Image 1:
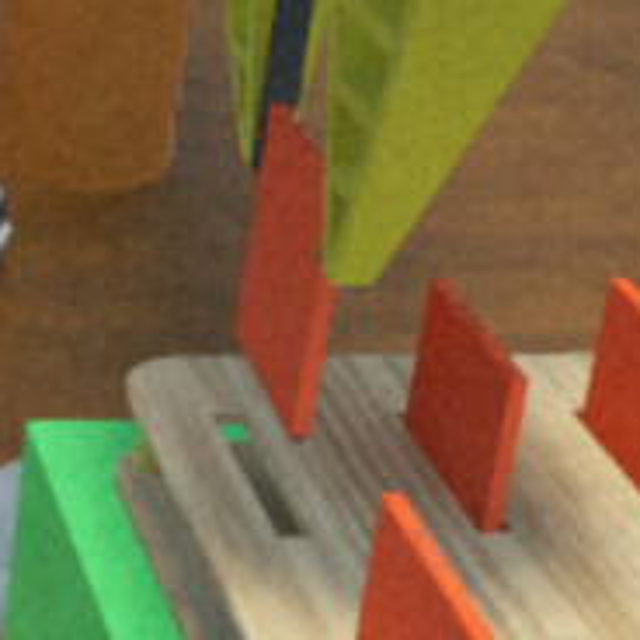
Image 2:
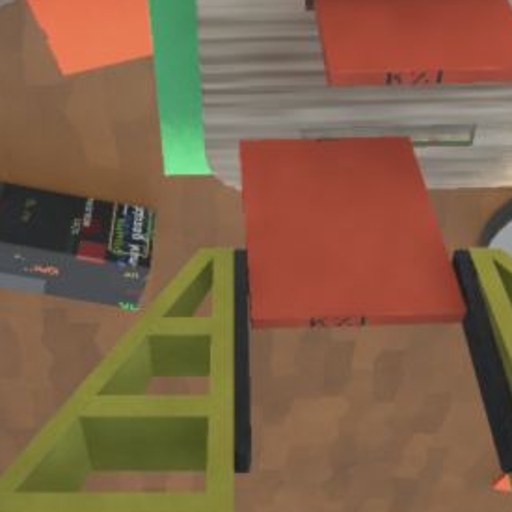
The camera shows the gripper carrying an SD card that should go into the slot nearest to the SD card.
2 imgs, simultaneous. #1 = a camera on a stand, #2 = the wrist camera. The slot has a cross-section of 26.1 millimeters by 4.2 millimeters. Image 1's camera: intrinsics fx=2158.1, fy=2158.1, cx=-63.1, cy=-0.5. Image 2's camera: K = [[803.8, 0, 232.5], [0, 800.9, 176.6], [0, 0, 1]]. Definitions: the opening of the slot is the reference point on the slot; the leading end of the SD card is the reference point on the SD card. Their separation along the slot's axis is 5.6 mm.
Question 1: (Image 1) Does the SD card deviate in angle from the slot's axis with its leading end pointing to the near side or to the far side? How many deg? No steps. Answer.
far side, 1°
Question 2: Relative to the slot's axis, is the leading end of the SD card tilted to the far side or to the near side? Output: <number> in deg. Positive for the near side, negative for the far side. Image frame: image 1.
-1
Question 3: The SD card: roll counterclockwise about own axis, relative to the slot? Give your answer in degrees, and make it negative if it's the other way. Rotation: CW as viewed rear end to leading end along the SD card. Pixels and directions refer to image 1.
-1
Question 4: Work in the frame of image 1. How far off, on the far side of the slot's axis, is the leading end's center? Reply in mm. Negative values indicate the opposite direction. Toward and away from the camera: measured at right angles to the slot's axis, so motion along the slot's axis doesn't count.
+11
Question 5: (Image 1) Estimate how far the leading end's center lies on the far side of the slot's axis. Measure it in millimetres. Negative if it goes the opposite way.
+11
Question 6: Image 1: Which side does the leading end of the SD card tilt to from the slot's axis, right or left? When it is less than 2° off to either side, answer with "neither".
neither
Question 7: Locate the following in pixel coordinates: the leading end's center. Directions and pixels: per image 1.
[269, 386]
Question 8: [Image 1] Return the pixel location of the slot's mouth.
[260, 473]
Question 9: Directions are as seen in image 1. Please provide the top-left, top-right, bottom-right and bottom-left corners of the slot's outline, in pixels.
[211, 414], [244, 414], [314, 537], [278, 538]
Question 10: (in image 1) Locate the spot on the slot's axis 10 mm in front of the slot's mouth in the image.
[272, 398]
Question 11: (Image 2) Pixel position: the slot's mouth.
[387, 136]
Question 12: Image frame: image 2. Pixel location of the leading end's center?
[323, 143]
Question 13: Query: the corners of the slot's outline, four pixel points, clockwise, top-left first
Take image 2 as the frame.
[300, 127], [477, 123], [472, 145], [299, 149]
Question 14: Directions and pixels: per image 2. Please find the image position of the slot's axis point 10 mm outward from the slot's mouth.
[398, 180]
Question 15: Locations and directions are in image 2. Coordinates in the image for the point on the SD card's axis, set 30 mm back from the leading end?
[356, 307]
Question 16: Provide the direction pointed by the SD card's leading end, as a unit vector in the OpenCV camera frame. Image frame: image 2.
[-0.04, -0.66, 0.75]
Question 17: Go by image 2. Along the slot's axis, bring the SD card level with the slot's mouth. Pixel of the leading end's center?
[320, 119]
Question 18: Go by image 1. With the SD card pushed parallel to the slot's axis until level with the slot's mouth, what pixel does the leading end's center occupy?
[262, 426]
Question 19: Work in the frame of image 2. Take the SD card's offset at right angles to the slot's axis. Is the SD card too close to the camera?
Yes.
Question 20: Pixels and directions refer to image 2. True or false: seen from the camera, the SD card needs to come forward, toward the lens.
False
